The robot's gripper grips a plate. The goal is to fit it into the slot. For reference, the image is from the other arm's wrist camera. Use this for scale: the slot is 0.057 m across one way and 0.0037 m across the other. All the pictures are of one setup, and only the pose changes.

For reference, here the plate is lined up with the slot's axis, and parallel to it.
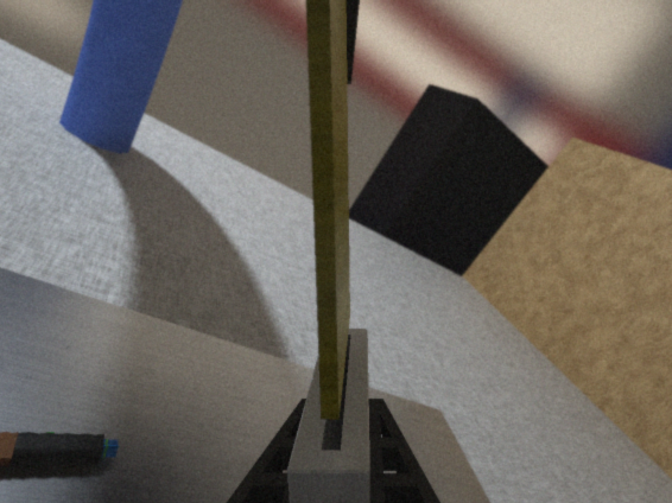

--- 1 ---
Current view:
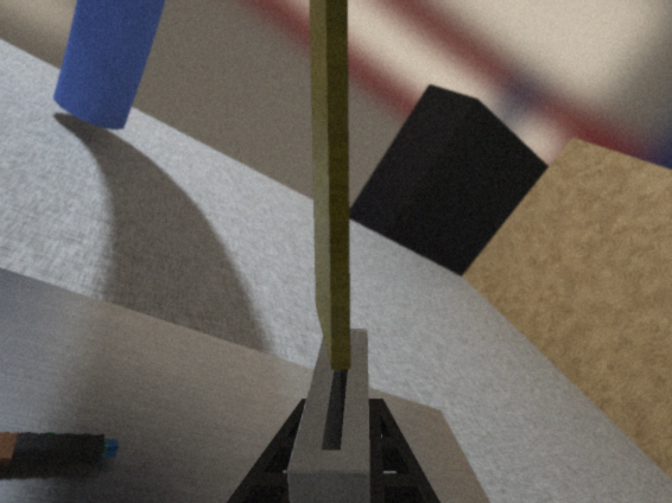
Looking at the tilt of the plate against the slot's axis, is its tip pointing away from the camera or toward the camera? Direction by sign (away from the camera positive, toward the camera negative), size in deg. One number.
-7

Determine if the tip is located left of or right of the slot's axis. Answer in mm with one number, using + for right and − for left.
-2.7

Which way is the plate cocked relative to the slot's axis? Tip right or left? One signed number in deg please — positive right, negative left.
-1

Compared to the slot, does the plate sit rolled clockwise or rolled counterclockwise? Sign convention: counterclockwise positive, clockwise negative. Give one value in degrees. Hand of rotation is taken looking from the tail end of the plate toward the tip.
10

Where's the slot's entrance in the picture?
[340, 376]

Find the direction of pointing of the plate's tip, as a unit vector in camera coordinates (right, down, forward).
[0.01, 0.99, 0.14]

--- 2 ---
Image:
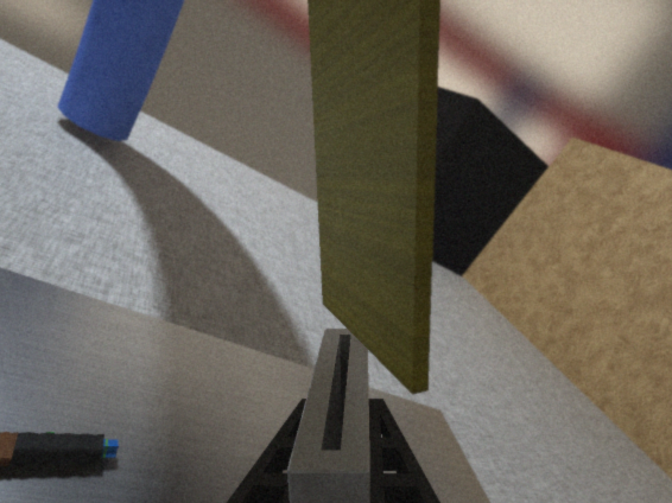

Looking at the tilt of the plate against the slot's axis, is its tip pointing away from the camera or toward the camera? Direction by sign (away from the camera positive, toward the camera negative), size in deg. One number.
1

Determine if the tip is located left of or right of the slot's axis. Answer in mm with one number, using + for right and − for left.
5.6

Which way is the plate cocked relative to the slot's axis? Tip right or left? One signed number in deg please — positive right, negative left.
1

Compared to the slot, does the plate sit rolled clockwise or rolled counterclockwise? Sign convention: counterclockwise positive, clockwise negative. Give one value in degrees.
23

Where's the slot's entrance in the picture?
[340, 376]

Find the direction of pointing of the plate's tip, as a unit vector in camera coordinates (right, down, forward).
[0.02, 0.96, 0.27]

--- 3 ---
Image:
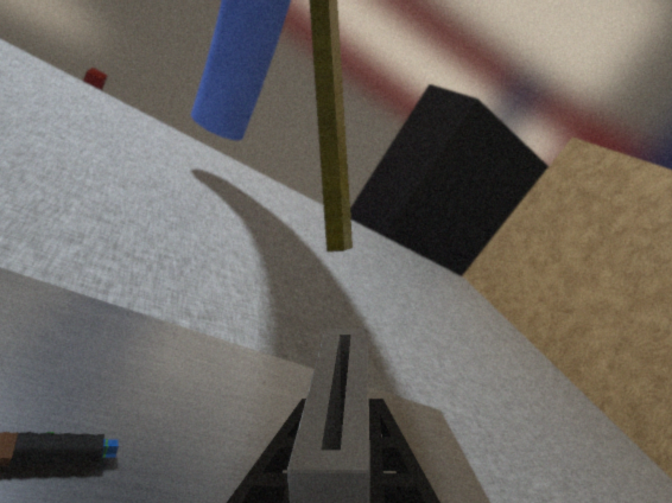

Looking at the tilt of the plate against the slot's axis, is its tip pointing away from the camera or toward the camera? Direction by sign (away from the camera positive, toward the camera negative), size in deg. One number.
-9

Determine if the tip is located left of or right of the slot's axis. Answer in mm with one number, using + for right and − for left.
1.4

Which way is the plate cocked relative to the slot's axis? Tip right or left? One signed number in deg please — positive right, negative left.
3

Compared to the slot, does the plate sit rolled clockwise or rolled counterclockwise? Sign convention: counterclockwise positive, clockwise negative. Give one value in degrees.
1

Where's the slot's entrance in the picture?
[340, 376]

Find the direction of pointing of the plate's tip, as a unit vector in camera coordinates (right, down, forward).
[0.06, 0.99, 0.10]

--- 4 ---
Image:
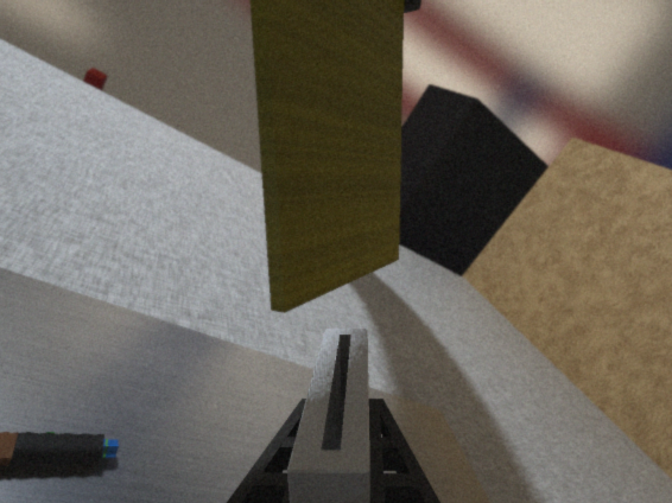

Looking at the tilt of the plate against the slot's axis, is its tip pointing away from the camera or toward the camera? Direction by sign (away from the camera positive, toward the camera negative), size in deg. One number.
0

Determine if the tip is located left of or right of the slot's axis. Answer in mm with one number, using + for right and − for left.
2.9

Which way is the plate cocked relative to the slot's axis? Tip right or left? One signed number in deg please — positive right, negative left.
0

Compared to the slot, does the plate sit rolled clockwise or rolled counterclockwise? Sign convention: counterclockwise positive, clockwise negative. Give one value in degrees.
-27

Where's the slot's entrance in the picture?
[340, 376]

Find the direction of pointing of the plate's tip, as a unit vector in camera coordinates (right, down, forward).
[0.01, 0.97, 0.26]

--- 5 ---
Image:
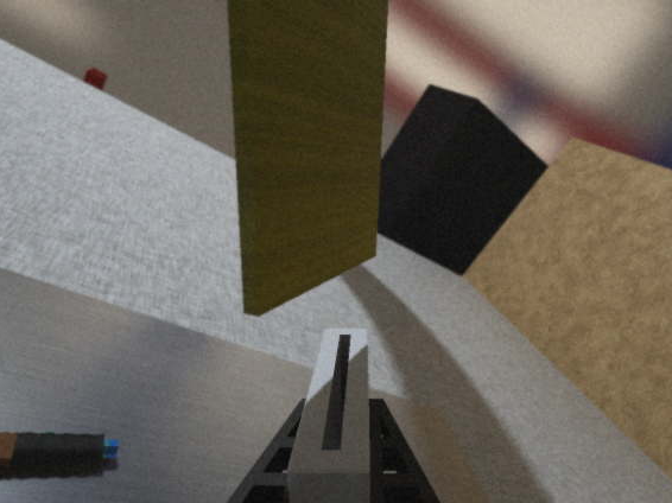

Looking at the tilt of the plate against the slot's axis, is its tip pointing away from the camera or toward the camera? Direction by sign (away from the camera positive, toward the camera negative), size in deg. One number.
2

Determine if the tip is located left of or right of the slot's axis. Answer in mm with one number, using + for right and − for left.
-2.7

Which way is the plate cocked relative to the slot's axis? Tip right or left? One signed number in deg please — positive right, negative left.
-2

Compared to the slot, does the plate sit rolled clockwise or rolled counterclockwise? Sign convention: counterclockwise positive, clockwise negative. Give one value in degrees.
-23

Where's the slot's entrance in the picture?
[340, 376]

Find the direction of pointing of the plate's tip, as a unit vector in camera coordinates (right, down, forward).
[-0.04, 0.96, 0.29]

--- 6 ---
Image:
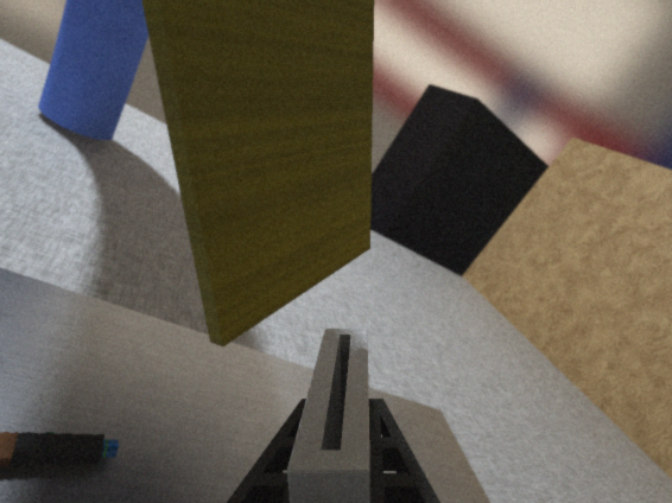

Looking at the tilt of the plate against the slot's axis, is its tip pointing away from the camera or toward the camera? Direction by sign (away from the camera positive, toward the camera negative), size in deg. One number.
11

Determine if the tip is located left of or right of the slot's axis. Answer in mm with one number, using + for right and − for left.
-7.1

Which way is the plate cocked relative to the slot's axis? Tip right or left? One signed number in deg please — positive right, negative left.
1

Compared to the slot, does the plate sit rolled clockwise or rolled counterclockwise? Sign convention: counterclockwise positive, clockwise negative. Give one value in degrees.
-29

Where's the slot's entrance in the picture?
[340, 376]

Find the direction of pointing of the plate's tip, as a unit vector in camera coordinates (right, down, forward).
[0.00, 0.90, 0.44]

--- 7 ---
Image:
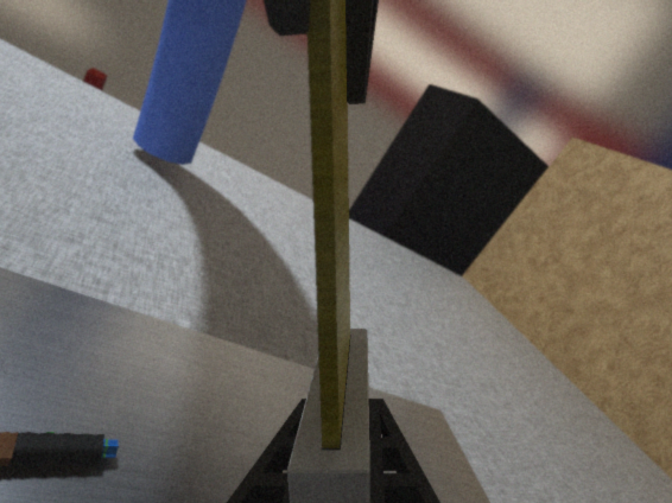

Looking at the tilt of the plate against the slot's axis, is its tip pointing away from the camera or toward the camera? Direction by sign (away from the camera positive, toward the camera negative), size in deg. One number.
0

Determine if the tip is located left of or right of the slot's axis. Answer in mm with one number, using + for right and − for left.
0.0

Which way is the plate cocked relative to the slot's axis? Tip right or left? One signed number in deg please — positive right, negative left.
0

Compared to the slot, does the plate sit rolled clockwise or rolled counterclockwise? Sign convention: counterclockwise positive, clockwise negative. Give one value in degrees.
0

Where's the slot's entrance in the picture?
[340, 376]

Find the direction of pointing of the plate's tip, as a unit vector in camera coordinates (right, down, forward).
[0.01, 0.97, 0.26]
